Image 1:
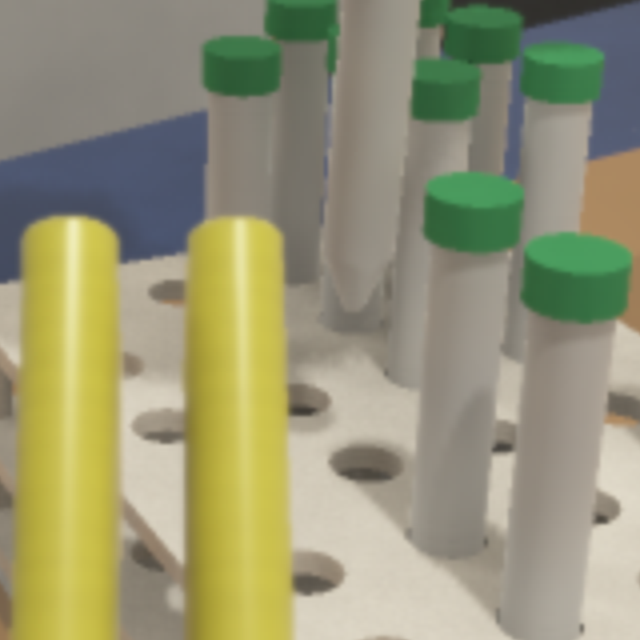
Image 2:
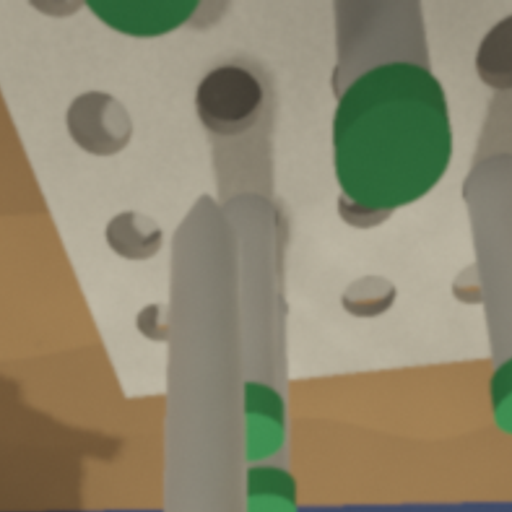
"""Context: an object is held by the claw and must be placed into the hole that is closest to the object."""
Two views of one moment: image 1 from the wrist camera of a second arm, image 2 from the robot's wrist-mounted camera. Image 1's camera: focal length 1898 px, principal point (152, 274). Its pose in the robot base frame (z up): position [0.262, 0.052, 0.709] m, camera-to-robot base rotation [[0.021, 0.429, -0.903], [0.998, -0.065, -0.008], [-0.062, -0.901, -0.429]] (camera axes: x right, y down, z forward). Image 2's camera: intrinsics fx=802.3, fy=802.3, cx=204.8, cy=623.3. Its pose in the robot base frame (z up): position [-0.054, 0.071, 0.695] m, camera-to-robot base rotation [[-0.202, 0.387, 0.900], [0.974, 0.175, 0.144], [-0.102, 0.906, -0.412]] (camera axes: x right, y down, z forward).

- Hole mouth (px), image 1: (366, 463)
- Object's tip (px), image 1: (352, 308)
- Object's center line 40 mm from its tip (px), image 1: (378, 31)
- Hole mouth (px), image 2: (229, 102)
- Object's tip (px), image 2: (205, 201)
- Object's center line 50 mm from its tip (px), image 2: (205, 491)
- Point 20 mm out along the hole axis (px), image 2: (227, 185)
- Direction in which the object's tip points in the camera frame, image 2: [0.00, -0.91, 0.40]
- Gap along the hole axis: 24.5 mm
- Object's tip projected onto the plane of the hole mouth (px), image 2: (209, 97)
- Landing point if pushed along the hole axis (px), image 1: (344, 463)
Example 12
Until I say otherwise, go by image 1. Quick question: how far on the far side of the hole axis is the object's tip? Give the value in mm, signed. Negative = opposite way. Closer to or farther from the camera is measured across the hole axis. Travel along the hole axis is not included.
-0.4
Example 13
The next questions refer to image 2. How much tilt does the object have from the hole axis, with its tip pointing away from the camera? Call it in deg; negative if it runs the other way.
-1
